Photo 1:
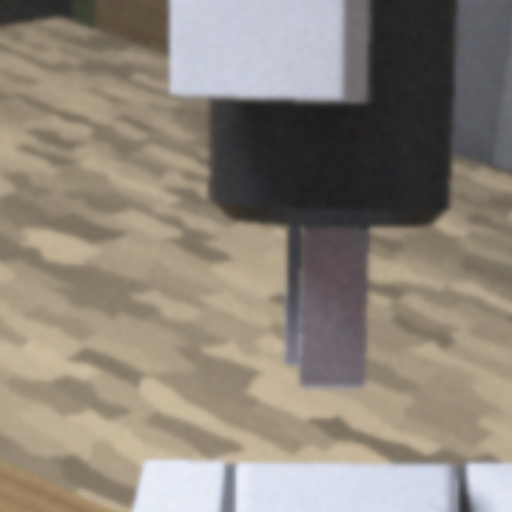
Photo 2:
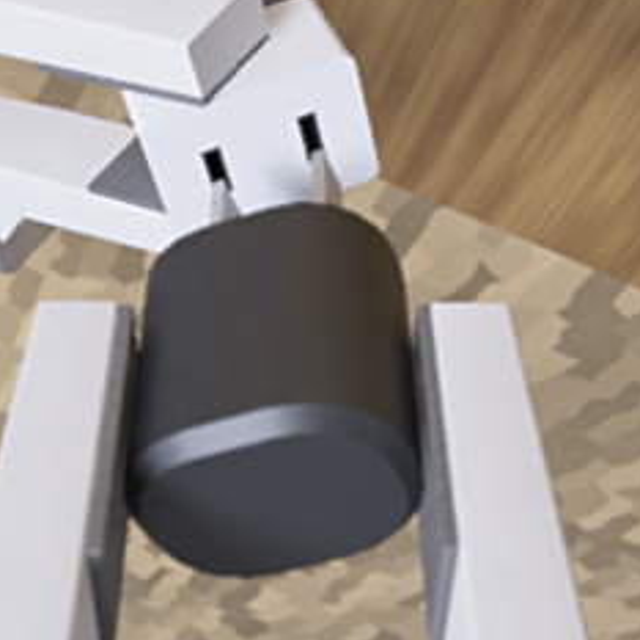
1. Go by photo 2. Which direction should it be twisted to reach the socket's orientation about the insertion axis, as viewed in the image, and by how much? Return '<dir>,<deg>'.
clockwise,9

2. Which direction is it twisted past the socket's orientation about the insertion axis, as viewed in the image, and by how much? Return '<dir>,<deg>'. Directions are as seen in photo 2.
counterclockwise,9

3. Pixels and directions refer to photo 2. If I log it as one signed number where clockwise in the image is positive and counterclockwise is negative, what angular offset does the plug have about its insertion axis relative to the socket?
-9°

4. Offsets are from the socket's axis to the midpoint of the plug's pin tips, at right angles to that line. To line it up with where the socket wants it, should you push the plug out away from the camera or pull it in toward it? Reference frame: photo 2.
Push out

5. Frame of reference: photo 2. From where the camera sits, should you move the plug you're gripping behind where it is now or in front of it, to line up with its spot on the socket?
Behind

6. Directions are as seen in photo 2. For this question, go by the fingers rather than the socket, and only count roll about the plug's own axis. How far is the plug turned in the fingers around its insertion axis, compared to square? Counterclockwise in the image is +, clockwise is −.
22°

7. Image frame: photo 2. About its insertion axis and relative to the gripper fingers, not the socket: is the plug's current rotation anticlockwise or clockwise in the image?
anticlockwise

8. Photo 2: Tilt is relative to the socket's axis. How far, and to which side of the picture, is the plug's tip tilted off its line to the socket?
17° to the right

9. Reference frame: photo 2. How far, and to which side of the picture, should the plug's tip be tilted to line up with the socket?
17° to the left
